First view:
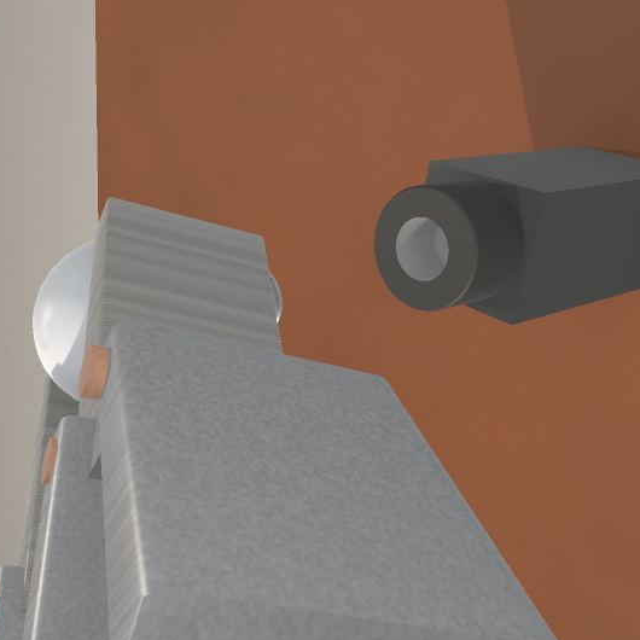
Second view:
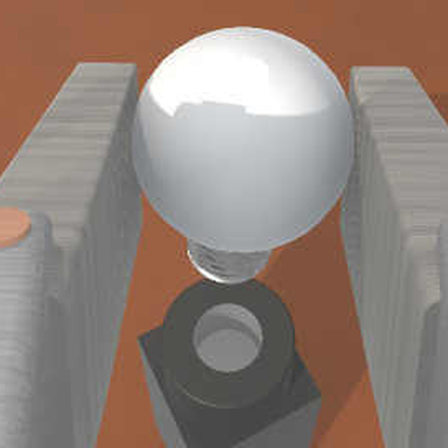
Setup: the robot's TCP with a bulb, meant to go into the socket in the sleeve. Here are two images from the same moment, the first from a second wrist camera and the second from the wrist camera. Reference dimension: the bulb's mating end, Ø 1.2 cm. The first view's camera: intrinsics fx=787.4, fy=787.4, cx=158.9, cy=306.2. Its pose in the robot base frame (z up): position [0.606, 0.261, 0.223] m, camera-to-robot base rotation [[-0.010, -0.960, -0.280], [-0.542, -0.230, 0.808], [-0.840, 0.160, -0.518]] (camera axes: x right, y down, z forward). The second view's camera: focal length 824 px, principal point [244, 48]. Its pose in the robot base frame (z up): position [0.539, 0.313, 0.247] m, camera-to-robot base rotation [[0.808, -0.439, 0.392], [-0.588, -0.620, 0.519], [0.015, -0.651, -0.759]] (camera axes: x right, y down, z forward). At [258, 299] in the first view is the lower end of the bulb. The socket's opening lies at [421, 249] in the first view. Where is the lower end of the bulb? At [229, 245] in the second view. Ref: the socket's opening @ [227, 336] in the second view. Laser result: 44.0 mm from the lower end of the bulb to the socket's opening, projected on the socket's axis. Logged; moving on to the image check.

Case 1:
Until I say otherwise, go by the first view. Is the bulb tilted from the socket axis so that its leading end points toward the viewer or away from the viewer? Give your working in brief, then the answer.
Leading end at [258, 299]
30 mm back along its center line: [102, 326]
If it were straight, that would be at [97, 331]
The difference has a component of 5.4 px toward the viewer
At about 3.14 px/mm, that's 5.4 / 3.14 = 1.7 mm
Its tail end leans asin(1.7 / 30) = 3° that way, so its leading end points away from the viewer
Final answer: away
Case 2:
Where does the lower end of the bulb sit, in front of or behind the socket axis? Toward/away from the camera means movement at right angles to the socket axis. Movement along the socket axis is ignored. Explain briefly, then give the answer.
The first view: leading end at [258, 299], socket at [421, 249]
The second view: leading end at [229, 245], socket at [227, 336]
Let g be the gap along the axis, d the offset away from the first view's camera, and s the offset downward in the first view
s ≈ 3.4 mm
In the first view it looks 26.2 mm out along the axis: 0.64 g + 0.77 d - 0.01 s = 26.2
In the second view it looks 0.2 mm across the axis (right is positive): -0.81 d - 0.58 s = 0.2
Solving: g = 44.2 mm, d = -2.7 mm
Final answer: in front
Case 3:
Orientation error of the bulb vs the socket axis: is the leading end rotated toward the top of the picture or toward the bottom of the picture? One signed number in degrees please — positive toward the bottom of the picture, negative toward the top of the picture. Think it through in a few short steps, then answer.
Leading end at [258, 299]
30 mm back along its center line: [102, 326]
If it were straight, that would be at [97, 331]
The difference has a component of 4.0 px toward the top of the picture
At about 6.97 px/mm, that's 4.0 / 6.97 = 0.6 mm
Its tail end leans asin(0.6 / 30) = 1° that way, so its leading end points toward the bottom of the picture
Final answer: 1
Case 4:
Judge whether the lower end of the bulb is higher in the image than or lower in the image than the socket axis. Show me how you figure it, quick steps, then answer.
Leading end at [258, 299], socket at [421, 249]
Gap along the axis ≈ 44.0 mm
Pushed straight in, it lands at [435, 264]
Its miss has a component of 17.5 px toward the bottom of the picture
Scale that way ≈ 5.14 px/mm
Offset = 17.5 / 5.14 = 3.4 mm
Final answer: lower
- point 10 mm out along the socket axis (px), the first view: [386, 255]
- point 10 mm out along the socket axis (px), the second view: [227, 314]
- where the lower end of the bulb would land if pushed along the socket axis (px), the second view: [228, 360]
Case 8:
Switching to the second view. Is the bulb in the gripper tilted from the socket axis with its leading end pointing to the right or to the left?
left
